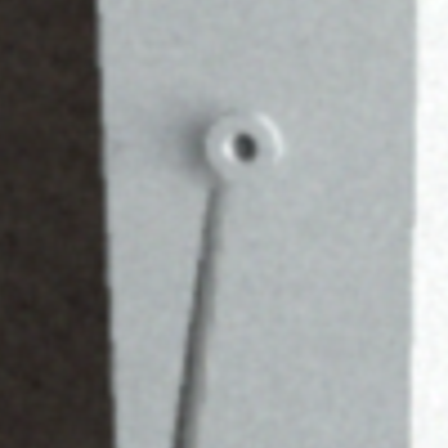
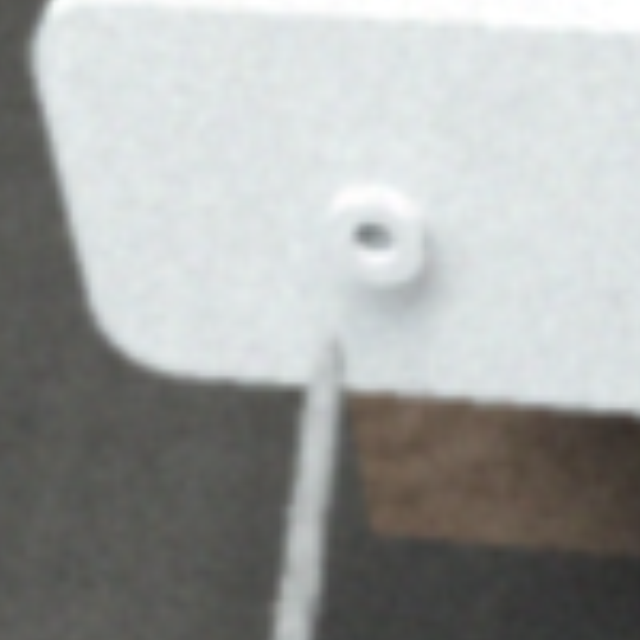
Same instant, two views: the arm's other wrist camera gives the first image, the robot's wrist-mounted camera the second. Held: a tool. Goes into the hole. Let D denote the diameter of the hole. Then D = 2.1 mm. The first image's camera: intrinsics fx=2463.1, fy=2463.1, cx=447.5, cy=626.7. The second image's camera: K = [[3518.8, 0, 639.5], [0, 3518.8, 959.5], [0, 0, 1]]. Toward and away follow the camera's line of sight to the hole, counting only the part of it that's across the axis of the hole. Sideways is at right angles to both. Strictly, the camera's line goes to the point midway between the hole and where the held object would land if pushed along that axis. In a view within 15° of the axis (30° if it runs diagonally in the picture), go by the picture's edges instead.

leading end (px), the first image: [221, 179]
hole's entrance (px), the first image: [241, 148]
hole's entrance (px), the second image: [374, 243]
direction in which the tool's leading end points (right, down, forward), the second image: [0.00, -0.65, 0.76]
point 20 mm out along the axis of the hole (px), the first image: [189, 225]
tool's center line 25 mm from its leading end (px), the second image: [299, 595]
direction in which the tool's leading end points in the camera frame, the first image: [0.00, -0.65, 0.76]
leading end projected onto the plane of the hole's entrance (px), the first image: [242, 148]

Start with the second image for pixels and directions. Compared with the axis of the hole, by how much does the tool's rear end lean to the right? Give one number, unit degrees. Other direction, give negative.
8

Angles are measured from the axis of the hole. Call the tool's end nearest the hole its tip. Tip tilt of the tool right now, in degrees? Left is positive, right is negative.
+8°
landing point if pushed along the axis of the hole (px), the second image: [373, 242]
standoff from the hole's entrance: 8.3 mm
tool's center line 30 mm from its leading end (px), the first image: [191, 403]
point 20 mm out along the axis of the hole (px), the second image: [272, 472]

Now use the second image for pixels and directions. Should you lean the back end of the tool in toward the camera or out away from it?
away

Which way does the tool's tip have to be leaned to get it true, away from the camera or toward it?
Toward
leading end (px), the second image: [332, 334]

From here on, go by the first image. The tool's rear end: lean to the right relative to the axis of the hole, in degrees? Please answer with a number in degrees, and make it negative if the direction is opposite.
7

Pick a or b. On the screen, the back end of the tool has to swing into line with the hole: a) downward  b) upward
b

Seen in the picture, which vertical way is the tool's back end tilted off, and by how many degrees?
Down, 13°
